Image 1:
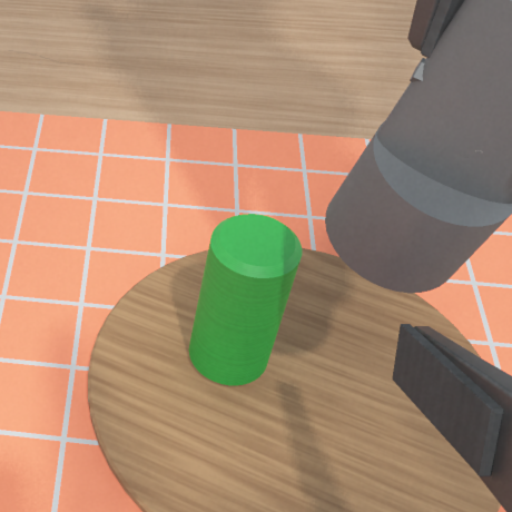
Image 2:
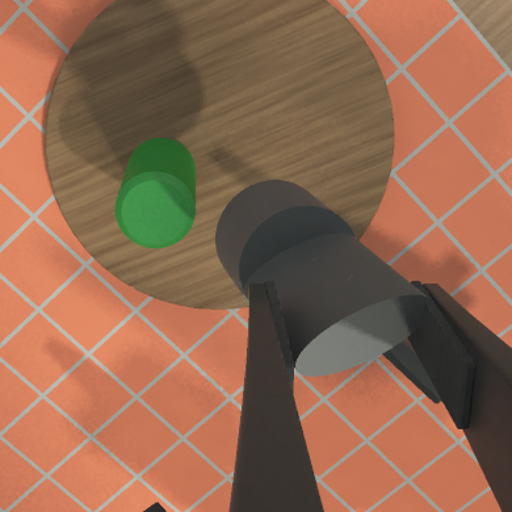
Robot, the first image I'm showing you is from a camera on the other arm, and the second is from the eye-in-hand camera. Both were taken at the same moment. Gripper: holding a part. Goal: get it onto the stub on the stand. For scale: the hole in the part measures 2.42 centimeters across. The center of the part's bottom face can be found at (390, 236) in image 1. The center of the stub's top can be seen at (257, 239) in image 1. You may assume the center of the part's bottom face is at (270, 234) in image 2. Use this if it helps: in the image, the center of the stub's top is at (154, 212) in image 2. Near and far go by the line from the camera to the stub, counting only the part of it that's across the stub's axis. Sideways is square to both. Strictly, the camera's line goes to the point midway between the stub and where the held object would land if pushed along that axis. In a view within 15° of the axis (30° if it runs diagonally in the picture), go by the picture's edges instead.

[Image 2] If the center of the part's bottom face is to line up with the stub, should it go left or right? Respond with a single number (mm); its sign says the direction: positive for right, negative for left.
-30
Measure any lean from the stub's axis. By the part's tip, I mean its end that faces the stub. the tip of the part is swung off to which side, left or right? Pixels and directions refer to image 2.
left
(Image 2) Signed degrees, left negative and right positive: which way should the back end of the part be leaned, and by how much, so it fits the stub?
-12°
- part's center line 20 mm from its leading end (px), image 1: (439, 174)
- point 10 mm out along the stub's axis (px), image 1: (265, 209)
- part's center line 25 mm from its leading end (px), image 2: (303, 270)
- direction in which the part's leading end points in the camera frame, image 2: [-0.21, -0.31, 0.93]
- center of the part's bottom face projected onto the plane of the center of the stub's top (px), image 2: (263, 207)
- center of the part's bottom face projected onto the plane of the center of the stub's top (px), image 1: (360, 308)
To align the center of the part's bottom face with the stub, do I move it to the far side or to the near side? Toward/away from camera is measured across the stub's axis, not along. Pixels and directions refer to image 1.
far side
